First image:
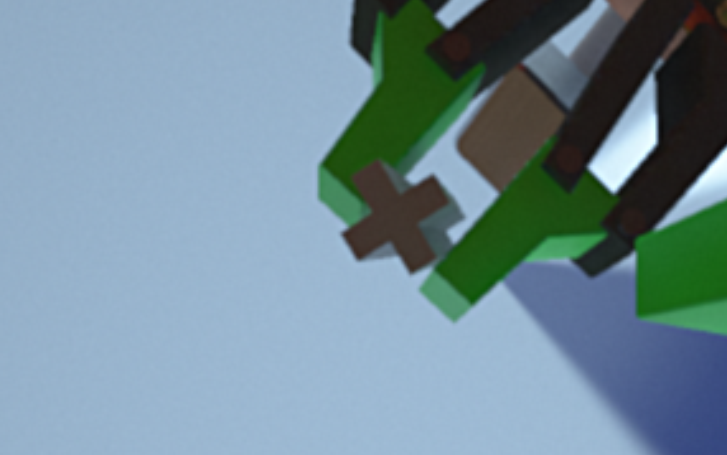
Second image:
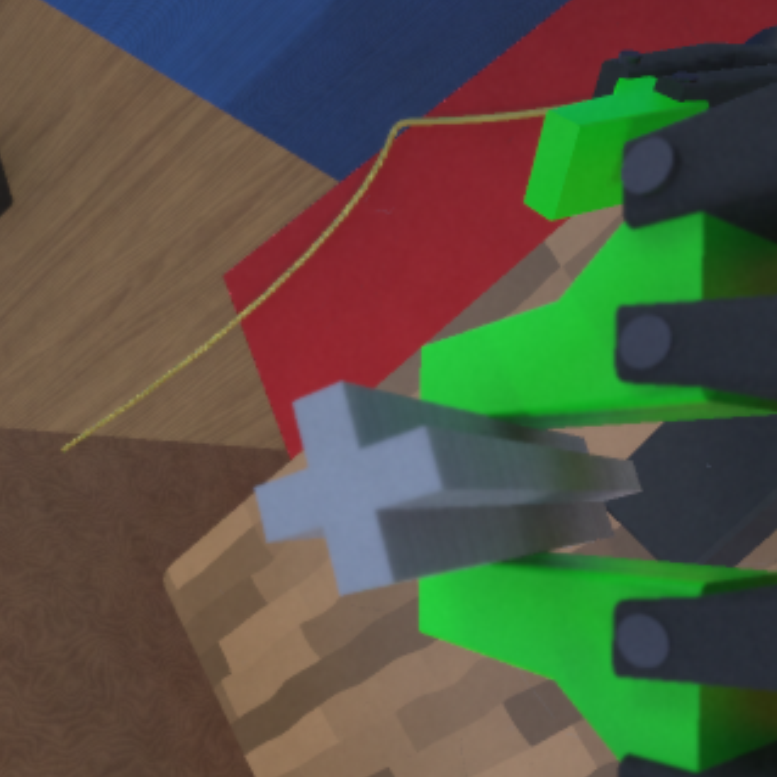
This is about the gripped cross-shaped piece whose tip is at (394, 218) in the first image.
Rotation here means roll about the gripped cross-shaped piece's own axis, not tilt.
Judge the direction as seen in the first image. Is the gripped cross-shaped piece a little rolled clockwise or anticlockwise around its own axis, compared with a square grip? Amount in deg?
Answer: 17° clockwise
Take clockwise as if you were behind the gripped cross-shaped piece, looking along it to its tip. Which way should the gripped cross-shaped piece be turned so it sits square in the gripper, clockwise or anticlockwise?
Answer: Clockwise
